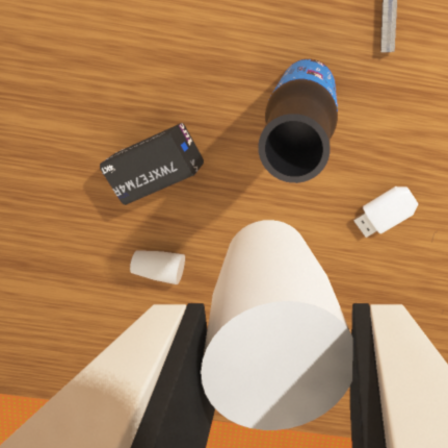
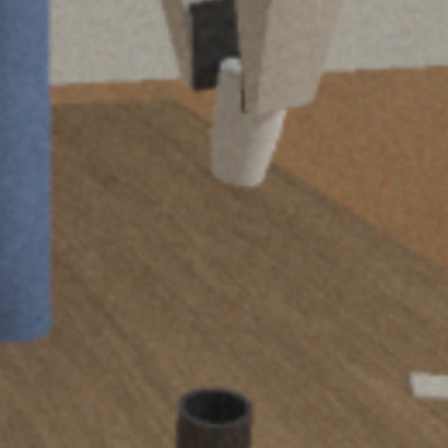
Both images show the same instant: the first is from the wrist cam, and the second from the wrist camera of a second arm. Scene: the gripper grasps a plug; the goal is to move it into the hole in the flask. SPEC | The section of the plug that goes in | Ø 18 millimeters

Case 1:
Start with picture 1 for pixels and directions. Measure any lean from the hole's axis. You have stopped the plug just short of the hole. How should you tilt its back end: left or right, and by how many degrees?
Left, 10°
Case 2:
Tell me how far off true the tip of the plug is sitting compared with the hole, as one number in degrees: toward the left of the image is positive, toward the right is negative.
10°
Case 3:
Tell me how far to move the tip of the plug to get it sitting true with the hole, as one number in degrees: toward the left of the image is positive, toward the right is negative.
-10°
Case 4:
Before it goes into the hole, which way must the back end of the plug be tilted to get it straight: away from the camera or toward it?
The back end must be tilted 3° away from the camera.
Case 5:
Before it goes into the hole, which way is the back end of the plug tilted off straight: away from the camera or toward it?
The back end is tilted 3° toward the camera.
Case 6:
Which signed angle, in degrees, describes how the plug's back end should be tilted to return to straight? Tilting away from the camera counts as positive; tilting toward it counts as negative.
+3°
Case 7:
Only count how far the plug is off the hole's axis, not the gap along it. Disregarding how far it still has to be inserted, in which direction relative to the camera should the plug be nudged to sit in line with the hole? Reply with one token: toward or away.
away
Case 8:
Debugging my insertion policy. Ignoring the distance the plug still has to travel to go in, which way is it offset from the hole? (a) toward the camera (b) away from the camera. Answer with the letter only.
a
